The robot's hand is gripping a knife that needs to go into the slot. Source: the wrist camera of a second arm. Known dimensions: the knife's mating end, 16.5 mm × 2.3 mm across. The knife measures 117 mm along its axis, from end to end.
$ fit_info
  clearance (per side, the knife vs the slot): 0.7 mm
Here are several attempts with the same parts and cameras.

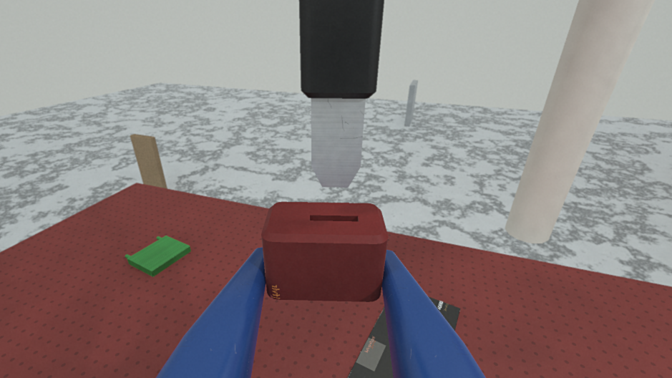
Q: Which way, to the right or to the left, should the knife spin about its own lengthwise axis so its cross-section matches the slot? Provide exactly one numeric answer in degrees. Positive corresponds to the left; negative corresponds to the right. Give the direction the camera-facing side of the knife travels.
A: 0
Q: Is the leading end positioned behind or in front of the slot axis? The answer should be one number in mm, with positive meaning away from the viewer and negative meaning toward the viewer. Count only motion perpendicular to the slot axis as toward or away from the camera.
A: 0
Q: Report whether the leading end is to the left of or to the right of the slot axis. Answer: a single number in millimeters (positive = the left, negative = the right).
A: 0
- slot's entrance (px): [334, 218]
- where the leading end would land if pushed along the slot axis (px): [334, 218]
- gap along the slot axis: 13 mm

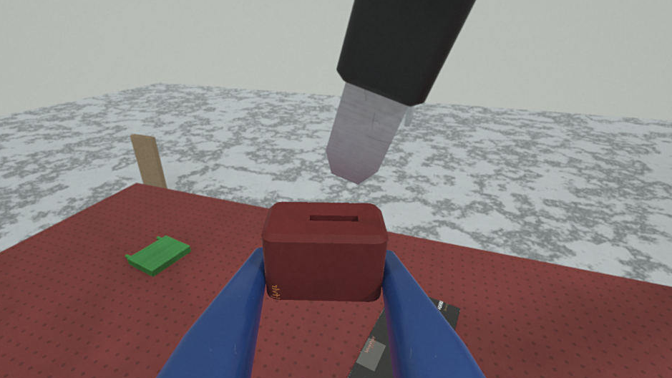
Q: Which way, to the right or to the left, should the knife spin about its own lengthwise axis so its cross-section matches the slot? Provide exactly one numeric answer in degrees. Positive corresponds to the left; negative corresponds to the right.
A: -17
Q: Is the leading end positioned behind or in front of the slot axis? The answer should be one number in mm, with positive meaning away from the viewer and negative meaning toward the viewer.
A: -9
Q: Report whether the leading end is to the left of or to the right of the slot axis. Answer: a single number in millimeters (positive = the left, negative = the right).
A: -3
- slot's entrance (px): [334, 218]
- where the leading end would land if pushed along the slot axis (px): [342, 233]
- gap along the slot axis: 21 mm

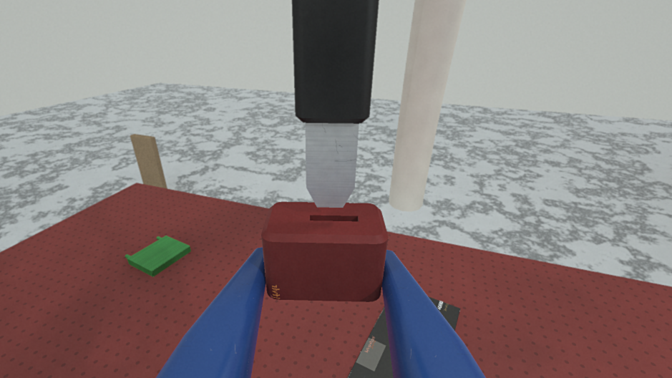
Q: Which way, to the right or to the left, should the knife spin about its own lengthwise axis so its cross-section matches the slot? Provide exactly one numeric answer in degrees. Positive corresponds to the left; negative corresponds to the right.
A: -1
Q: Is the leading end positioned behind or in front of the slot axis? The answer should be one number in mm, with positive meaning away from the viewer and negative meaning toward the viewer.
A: -2
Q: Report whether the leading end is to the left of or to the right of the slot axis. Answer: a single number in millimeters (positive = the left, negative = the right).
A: 2
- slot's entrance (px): [334, 218]
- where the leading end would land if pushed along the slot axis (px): [329, 221]
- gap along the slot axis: 6 mm

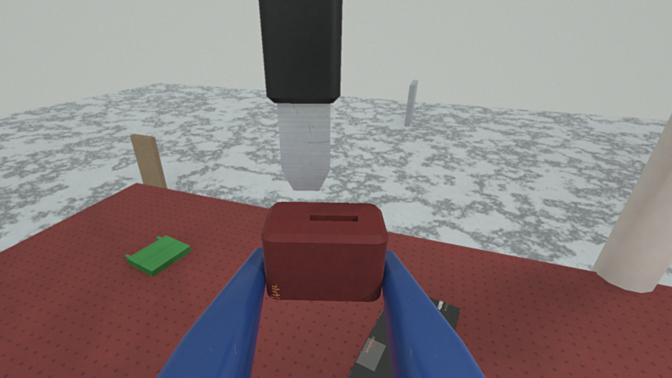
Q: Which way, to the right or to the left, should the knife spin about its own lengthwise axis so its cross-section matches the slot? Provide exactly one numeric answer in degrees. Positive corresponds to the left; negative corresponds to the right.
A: -2
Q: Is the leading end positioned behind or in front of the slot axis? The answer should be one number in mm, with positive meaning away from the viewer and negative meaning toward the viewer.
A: 1
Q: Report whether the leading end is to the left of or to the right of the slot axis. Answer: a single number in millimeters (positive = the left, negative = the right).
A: 10
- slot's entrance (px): [334, 218]
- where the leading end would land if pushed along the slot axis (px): [306, 217]
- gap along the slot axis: 11 mm

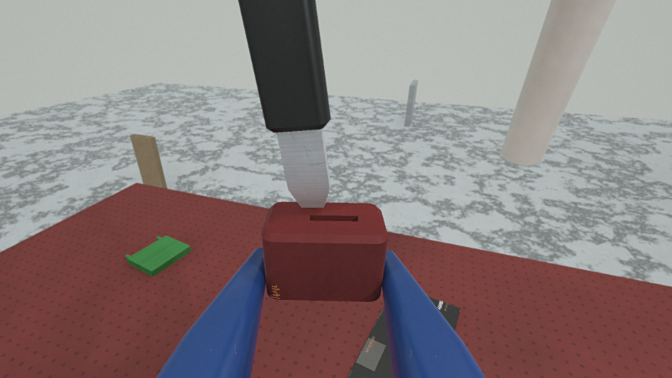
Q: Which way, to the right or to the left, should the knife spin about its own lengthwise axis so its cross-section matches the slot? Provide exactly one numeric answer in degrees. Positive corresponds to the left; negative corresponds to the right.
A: -14
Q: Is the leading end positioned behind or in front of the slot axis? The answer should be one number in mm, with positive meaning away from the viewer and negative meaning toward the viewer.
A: 7
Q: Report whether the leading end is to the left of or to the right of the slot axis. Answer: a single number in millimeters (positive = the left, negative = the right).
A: 8
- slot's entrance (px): [334, 218]
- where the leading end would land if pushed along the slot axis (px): [312, 208]
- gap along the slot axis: 1 mm

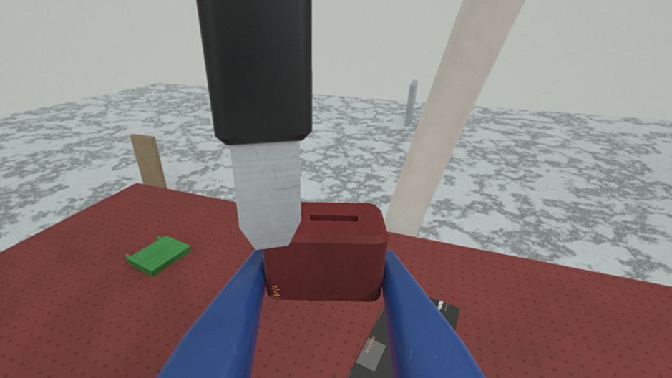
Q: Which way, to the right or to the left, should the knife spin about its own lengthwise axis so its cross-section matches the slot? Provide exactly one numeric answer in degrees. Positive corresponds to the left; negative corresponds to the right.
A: 16
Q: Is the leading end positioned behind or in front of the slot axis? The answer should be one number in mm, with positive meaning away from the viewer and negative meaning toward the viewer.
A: -28
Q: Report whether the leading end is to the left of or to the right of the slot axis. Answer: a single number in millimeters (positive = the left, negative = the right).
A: 20
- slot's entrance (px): [334, 218]
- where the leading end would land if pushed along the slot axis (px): [273, 270]
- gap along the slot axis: 9 mm

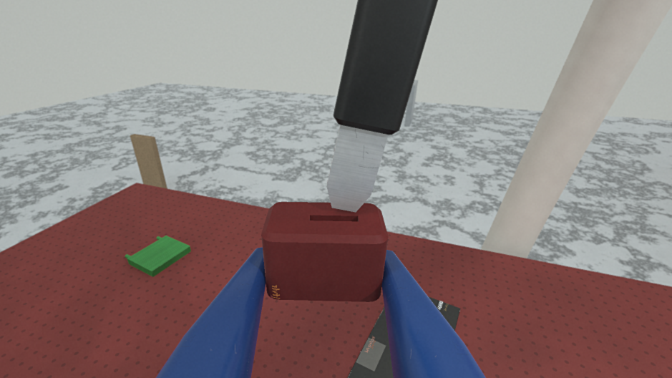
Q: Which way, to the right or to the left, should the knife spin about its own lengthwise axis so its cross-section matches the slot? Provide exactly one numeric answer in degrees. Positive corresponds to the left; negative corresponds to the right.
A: 0
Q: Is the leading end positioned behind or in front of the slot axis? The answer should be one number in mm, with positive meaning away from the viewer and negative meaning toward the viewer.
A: 3
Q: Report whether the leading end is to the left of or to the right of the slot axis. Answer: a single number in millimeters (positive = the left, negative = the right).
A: -3
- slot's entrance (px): [334, 218]
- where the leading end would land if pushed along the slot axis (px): [343, 214]
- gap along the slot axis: 2 mm

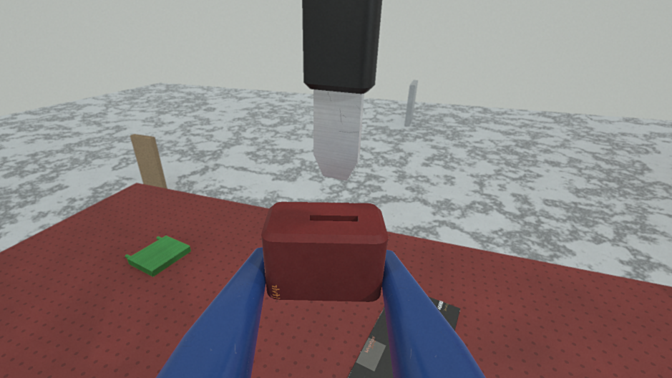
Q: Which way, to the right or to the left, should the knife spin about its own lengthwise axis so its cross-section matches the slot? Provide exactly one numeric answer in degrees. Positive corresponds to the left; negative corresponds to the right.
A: -24
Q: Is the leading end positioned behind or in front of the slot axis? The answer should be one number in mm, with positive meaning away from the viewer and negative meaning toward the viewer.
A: 5
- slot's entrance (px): [334, 218]
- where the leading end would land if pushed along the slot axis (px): [334, 211]
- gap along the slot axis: 14 mm
